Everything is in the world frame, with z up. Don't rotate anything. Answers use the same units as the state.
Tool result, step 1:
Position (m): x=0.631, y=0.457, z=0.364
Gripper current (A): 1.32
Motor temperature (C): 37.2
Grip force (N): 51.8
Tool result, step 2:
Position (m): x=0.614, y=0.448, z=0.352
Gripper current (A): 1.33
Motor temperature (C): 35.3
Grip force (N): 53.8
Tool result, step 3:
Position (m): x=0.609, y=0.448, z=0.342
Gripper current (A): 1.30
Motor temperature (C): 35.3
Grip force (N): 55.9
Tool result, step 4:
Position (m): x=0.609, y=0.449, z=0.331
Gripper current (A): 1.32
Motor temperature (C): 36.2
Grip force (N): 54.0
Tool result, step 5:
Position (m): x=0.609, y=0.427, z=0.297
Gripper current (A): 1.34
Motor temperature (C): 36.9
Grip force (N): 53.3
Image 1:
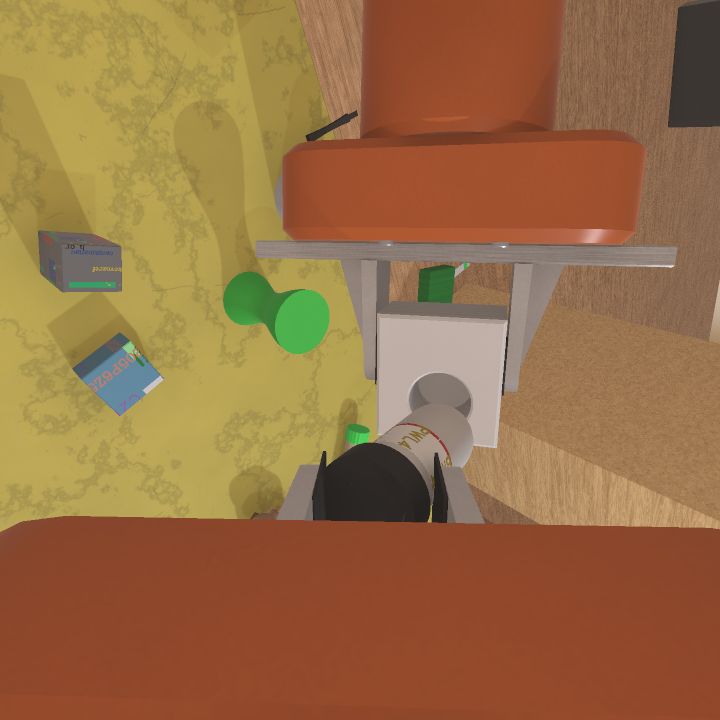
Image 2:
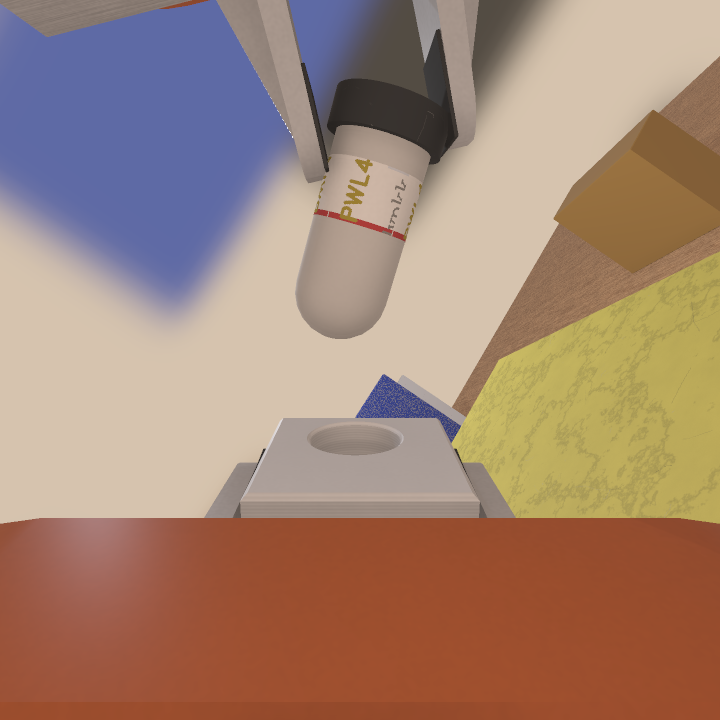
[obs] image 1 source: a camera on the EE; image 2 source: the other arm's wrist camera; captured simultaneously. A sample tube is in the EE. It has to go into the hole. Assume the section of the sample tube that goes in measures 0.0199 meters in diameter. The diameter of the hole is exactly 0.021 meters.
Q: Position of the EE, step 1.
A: x=0.631, y=0.457, z=0.364

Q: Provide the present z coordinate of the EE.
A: 0.297 m
